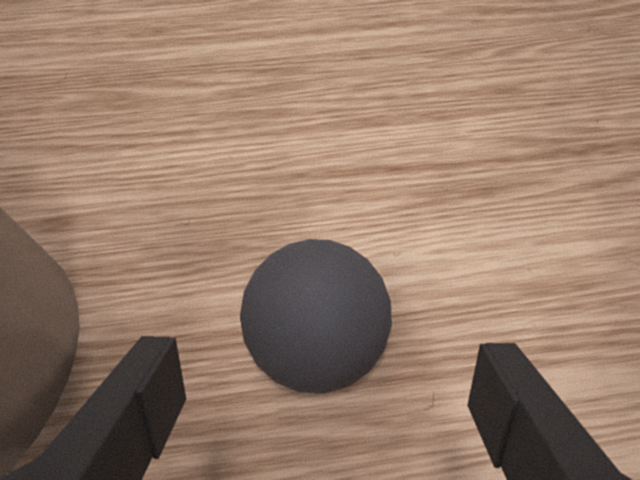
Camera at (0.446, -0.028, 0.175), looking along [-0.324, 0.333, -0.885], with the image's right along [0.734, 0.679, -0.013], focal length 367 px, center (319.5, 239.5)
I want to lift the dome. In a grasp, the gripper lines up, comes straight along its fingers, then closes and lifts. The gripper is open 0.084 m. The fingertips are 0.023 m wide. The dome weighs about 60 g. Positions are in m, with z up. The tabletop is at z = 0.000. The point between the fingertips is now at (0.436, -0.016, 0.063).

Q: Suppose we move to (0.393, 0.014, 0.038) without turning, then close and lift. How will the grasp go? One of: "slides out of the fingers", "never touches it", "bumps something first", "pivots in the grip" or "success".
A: slides out of the fingers

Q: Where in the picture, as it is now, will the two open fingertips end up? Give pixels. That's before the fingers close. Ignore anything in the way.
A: (198, 247) and (399, 250)

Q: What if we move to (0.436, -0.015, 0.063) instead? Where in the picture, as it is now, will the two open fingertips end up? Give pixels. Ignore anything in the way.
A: (185, 365) and (474, 371)

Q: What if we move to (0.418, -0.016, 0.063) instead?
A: (146, 327) and (421, 332)

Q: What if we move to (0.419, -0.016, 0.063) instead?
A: (148, 329) and (423, 334)

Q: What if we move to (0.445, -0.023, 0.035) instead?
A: (210, 415) and (455, 420)
